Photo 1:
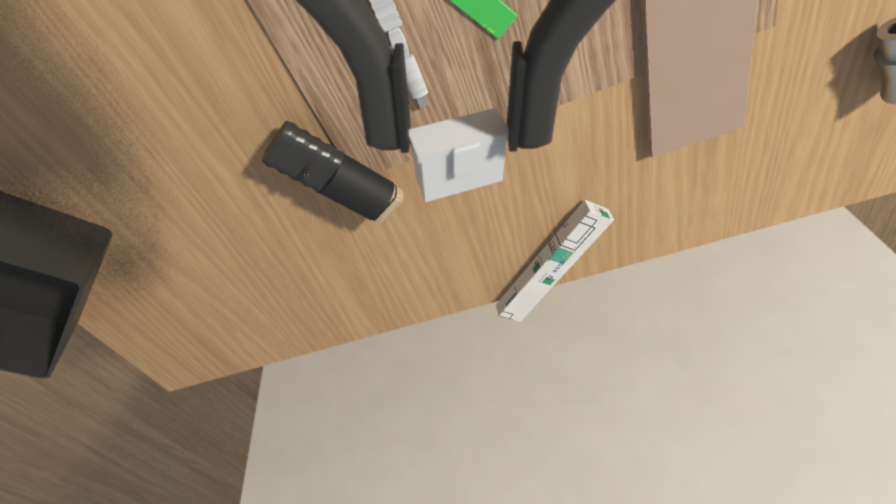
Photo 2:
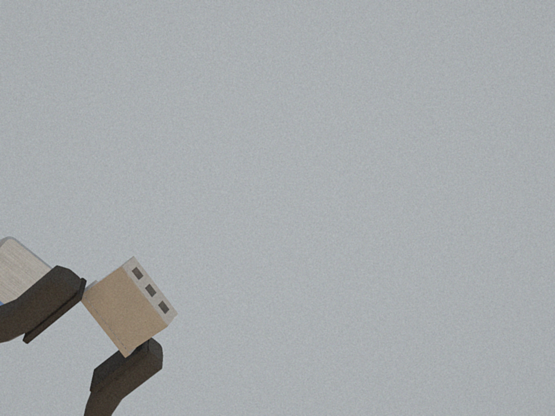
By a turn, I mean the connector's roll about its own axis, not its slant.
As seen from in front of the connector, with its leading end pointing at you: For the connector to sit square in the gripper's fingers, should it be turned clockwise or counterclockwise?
Counterclockwise
